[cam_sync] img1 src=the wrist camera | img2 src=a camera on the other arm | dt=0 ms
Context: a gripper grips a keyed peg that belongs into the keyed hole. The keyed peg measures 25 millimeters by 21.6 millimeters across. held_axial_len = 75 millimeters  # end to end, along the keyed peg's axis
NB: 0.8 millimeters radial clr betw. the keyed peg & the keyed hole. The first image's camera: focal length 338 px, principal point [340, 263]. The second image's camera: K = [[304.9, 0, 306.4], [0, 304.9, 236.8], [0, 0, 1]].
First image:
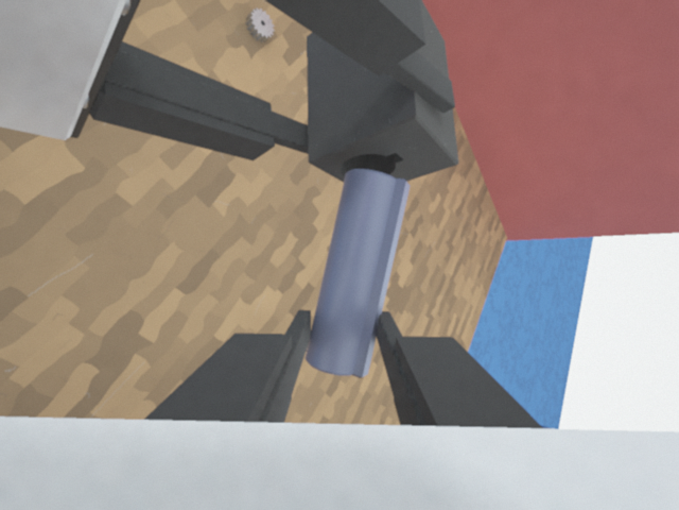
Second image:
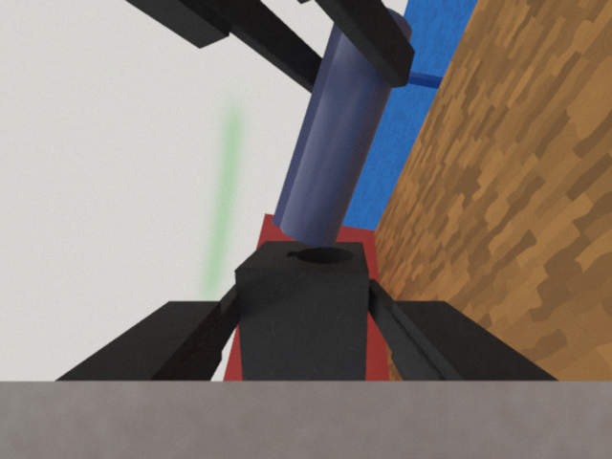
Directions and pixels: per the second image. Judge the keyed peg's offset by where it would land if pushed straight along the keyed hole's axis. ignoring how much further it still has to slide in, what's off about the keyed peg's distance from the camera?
it's too close

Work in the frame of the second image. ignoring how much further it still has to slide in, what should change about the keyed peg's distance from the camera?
make it farther

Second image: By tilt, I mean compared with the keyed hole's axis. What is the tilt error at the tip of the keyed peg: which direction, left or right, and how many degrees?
Left, 19°

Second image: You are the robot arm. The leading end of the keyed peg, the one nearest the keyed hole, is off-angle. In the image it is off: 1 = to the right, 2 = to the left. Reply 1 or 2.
2

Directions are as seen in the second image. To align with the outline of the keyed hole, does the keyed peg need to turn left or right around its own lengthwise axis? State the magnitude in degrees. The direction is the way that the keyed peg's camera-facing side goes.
12 degrees right

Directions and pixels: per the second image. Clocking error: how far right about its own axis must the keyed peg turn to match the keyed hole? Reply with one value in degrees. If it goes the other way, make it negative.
12

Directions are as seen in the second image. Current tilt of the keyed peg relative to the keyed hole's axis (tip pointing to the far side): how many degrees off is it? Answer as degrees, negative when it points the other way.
0

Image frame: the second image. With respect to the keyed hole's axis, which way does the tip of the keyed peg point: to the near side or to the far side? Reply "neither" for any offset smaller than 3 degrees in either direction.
neither
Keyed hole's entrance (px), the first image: [367, 168]
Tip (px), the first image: [373, 177]
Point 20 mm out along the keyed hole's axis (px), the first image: [370, 213]
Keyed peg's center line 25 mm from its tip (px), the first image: [359, 240]
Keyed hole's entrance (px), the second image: [324, 254]
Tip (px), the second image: [306, 237]
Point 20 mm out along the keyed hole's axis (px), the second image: [324, 205]
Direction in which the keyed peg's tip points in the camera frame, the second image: [-0.32, 0.92, 0.23]
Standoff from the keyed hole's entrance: 8.6 mm
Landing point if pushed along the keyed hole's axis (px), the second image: [307, 259]
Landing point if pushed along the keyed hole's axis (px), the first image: [372, 157]
